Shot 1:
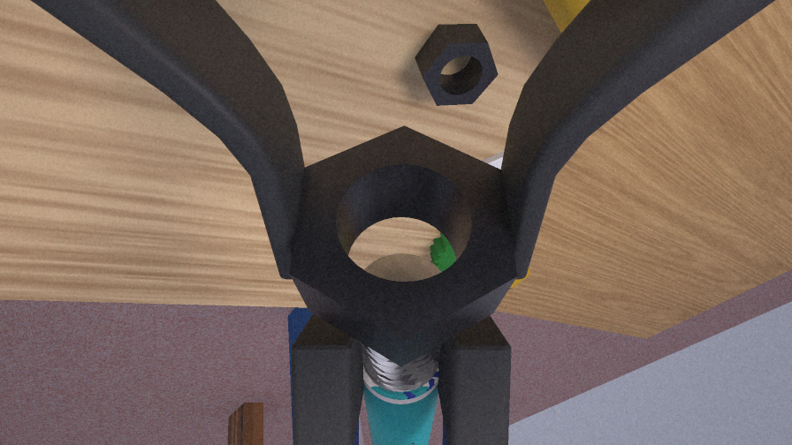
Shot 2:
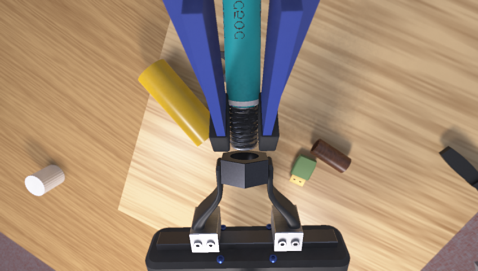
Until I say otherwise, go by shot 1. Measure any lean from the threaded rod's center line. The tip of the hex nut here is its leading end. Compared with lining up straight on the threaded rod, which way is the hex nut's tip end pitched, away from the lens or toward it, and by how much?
Away from the lens, 12°
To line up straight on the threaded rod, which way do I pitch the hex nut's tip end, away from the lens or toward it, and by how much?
Toward the lens, 12°
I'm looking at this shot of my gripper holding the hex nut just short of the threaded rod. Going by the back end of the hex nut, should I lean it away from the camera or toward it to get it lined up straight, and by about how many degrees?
Away from the camera, 12°
